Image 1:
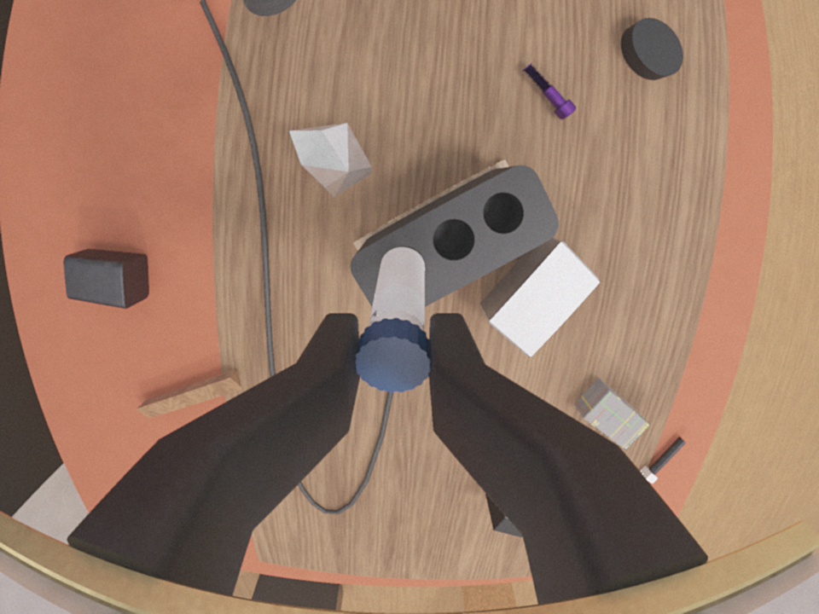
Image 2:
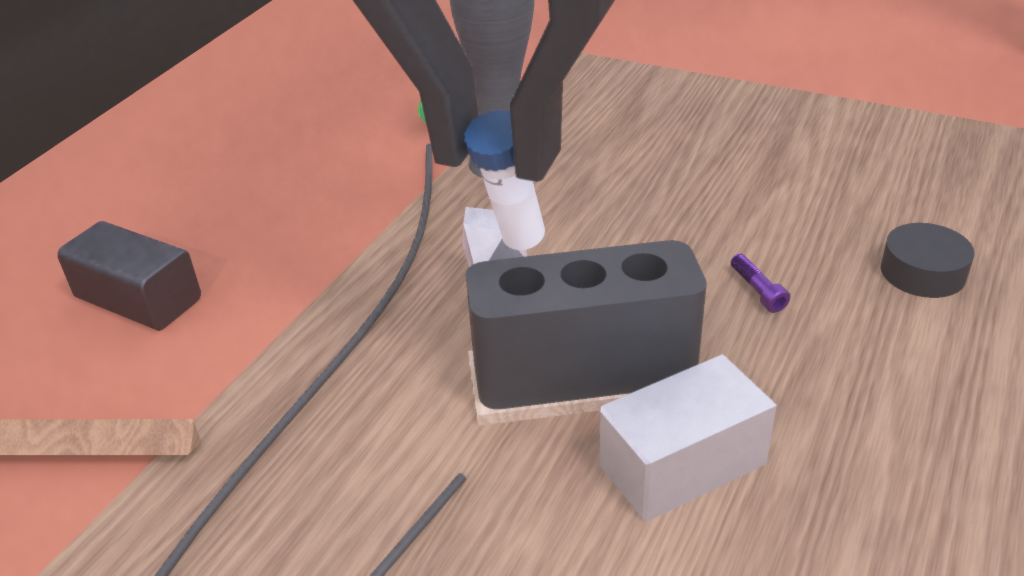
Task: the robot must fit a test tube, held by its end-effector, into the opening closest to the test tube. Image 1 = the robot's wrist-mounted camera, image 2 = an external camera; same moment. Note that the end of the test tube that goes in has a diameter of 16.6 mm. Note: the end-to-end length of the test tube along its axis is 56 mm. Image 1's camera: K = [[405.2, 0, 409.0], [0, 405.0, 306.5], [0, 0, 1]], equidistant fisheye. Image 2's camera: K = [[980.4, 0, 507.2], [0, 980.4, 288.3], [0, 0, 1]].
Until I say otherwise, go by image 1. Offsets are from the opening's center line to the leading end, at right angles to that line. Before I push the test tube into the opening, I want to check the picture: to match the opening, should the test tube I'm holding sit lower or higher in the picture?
lower
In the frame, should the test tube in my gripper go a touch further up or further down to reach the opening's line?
down
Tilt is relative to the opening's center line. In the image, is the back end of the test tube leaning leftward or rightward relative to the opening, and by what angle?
Leftward, 2°
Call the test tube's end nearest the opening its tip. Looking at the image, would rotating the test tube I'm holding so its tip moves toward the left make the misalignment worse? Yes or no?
No
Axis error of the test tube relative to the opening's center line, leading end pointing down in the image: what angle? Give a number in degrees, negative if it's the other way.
-17
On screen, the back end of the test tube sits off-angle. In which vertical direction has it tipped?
Down
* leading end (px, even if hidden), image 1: (402, 265)
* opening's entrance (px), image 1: (404, 267)
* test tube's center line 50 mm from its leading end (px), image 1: (394, 352)
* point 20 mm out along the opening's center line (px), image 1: (403, 277)
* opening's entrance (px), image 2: (521, 281)
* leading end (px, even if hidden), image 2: (523, 234)
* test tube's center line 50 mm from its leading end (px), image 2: (497, 143)
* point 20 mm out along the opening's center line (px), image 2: (519, 239)
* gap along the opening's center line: 1.9 cm
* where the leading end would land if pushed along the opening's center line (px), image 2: (525, 274)
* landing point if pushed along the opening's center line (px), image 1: (403, 256)
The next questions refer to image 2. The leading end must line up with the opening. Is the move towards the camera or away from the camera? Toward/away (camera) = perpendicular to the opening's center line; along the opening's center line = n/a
towards
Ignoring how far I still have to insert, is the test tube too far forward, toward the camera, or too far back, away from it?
It's too far back.
